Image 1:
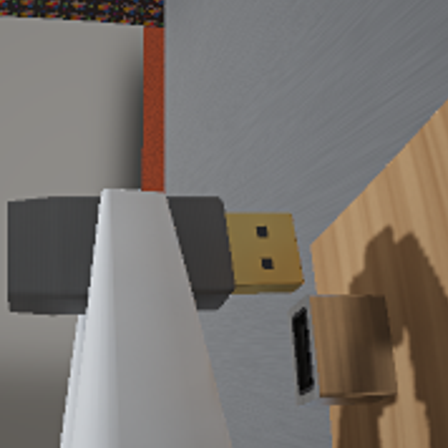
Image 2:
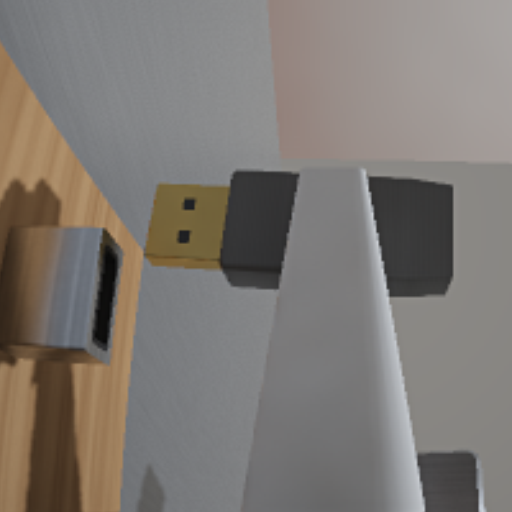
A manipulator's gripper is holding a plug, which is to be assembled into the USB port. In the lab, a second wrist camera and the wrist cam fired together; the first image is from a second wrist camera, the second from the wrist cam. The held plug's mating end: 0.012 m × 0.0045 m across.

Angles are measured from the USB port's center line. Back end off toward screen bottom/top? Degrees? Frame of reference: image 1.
Toward screen bottom, 3°
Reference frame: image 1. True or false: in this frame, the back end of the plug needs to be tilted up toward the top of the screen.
True
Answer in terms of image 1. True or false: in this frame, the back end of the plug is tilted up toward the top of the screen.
False
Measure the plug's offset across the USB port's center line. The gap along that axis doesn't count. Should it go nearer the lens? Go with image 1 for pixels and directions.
No
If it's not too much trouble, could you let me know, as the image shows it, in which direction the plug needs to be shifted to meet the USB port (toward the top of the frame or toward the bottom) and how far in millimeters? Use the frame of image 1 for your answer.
Toward the bottom of the frame, 15.9 mm
